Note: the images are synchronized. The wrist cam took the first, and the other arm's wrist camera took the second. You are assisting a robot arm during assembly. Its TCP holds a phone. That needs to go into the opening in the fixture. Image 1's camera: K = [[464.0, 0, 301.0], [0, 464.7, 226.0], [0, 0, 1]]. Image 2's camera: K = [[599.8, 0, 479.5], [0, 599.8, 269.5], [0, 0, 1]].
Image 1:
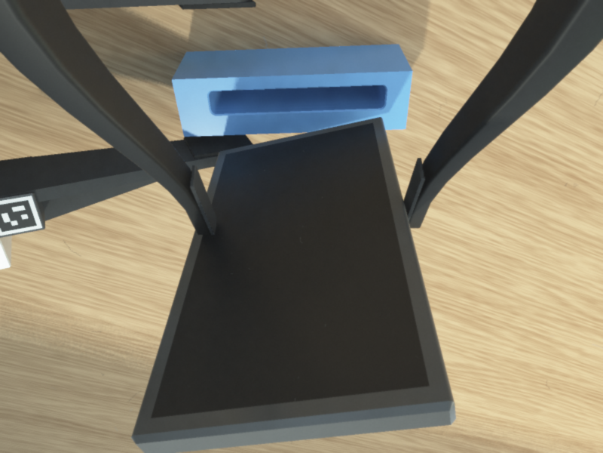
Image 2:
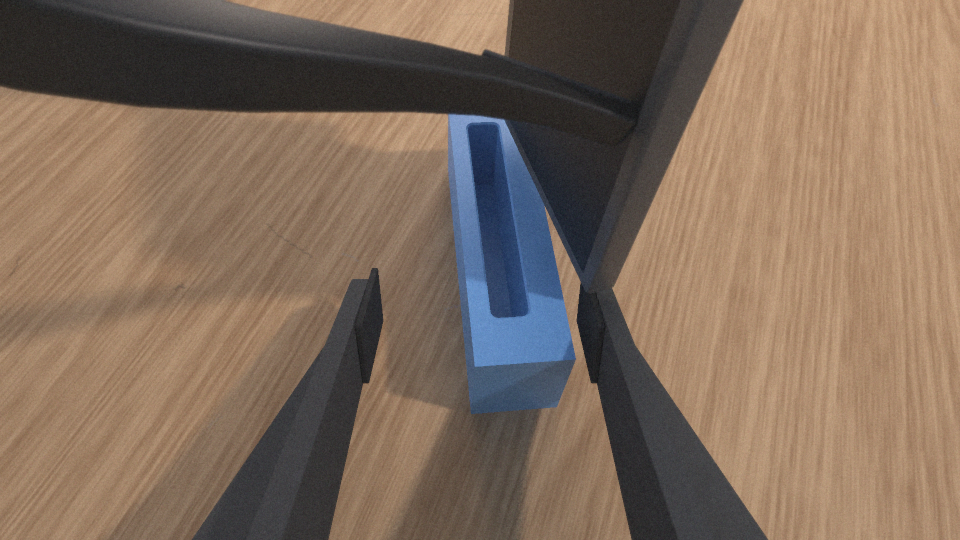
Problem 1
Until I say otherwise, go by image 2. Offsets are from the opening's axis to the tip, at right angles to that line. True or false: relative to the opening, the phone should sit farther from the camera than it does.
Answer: False

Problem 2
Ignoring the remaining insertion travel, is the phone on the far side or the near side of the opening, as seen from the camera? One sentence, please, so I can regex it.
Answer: It is on the far side.

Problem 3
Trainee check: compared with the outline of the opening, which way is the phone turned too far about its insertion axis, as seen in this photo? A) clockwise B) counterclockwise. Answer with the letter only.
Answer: B

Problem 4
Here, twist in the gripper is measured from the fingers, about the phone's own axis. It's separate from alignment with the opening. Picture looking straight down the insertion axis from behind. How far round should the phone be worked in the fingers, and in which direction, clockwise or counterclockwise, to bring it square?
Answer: 12.2° clockwise

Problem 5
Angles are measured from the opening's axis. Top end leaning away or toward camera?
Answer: toward

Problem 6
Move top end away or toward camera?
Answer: away

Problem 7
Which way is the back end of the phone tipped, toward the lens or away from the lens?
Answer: Toward the lens

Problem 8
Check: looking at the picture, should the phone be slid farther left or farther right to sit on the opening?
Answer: Farther left
